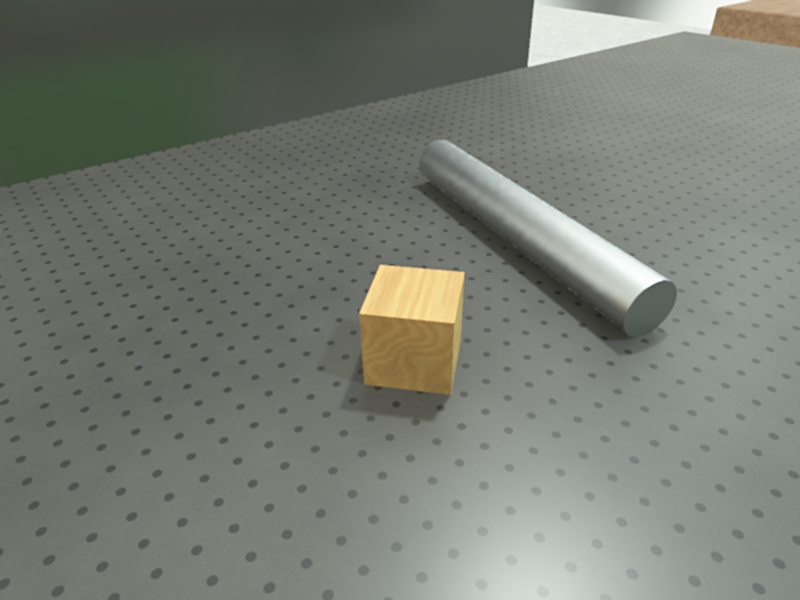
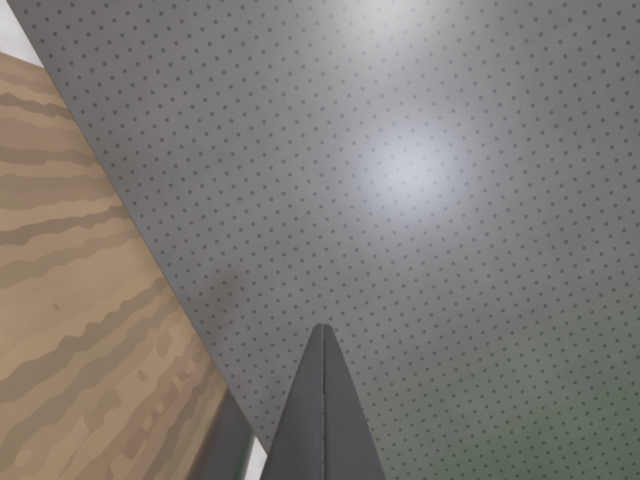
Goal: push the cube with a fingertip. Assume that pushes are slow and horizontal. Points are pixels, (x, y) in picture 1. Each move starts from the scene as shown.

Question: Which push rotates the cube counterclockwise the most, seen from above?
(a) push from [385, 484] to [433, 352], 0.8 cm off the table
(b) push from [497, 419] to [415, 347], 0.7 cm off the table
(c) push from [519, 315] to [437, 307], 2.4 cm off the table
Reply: (a)
